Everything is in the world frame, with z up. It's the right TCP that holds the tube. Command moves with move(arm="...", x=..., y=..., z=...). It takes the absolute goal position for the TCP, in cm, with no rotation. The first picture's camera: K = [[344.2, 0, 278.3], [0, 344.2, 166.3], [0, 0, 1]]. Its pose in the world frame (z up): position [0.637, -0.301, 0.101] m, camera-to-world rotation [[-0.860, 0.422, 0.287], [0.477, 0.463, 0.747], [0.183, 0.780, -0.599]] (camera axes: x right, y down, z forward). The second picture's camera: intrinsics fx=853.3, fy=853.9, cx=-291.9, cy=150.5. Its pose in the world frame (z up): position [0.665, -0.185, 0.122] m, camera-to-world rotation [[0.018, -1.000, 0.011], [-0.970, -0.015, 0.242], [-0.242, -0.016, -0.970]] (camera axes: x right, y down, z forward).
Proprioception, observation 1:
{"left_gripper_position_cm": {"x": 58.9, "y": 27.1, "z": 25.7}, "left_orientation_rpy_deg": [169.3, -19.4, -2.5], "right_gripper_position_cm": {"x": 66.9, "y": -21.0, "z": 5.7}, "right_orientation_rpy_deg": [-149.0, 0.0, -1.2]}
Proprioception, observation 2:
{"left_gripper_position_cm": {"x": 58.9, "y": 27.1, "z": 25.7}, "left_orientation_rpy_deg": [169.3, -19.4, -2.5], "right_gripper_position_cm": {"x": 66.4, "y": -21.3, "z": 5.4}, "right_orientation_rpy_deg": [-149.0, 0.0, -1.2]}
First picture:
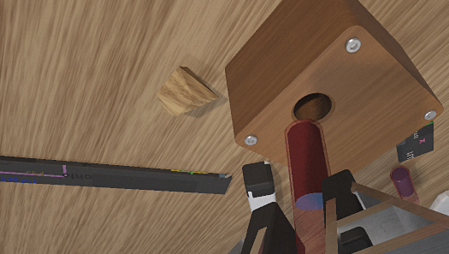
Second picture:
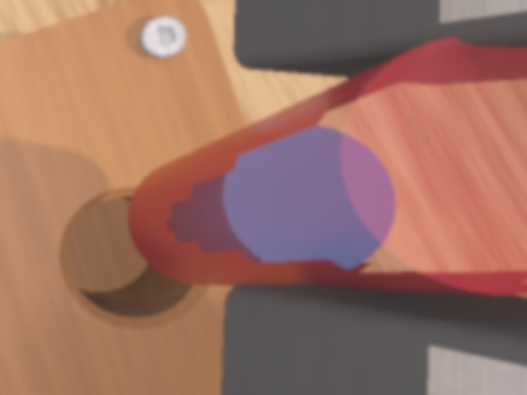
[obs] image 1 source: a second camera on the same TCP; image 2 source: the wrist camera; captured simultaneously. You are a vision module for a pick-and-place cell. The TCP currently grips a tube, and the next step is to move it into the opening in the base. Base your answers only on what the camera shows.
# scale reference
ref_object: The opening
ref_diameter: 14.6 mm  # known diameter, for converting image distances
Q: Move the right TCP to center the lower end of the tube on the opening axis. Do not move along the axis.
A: move(arm="right", x=65.9, y=-20.9, z=5.4)
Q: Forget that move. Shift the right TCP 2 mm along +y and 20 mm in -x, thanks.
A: move(arm="right", x=64.4, y=-21.1, z=5.4)
